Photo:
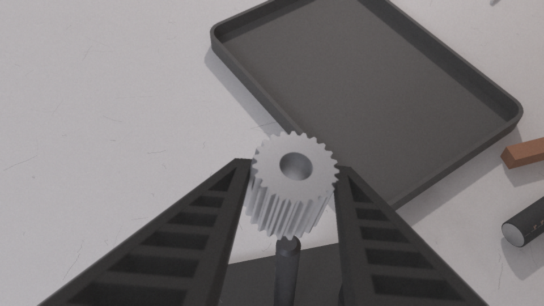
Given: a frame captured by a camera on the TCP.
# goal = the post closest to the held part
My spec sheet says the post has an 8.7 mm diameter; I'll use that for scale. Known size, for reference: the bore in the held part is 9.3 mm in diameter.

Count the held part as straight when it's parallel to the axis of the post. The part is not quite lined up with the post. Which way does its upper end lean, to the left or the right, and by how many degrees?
To the right, 9°
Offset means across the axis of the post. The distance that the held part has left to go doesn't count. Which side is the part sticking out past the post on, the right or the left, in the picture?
left
